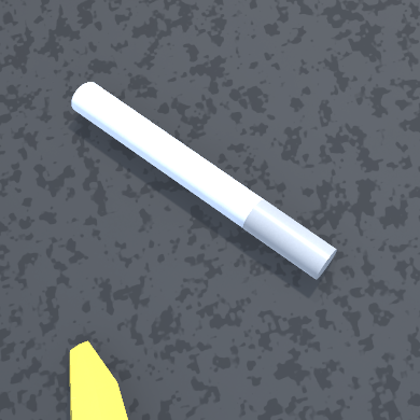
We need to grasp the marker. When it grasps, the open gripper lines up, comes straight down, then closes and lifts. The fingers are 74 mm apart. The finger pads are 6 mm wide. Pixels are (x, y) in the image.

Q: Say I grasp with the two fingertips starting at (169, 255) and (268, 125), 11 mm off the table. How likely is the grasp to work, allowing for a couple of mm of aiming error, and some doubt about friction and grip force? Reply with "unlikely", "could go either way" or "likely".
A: could go either way
